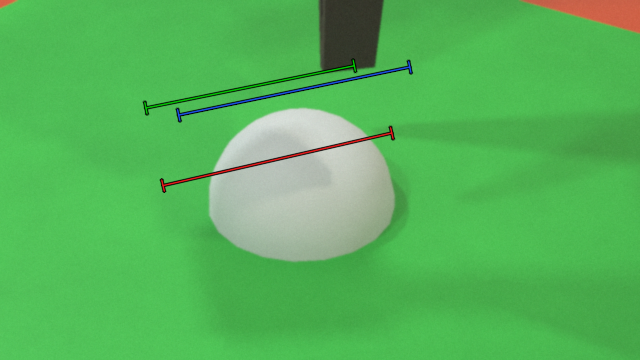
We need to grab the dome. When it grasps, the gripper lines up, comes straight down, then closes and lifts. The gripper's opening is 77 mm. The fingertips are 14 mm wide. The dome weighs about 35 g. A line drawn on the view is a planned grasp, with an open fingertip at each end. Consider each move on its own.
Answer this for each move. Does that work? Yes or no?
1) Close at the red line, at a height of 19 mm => No
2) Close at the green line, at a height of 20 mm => No
